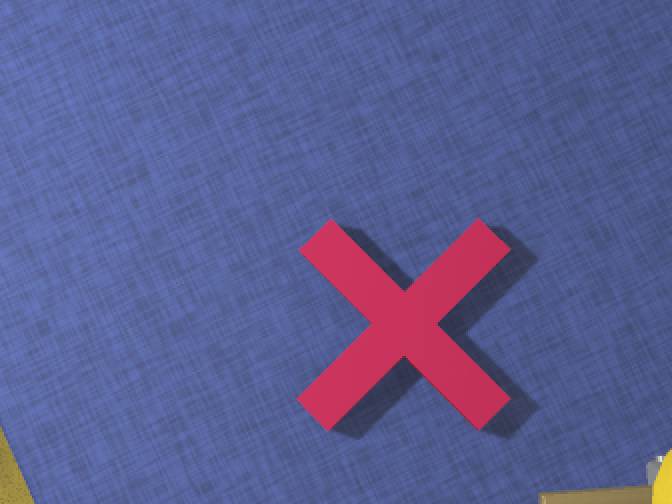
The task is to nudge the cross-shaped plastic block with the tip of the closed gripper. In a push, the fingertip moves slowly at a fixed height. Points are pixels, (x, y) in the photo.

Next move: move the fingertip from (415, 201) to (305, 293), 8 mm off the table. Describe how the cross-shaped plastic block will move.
It slides, and turns counterclockwise by about 35° (seen from above).
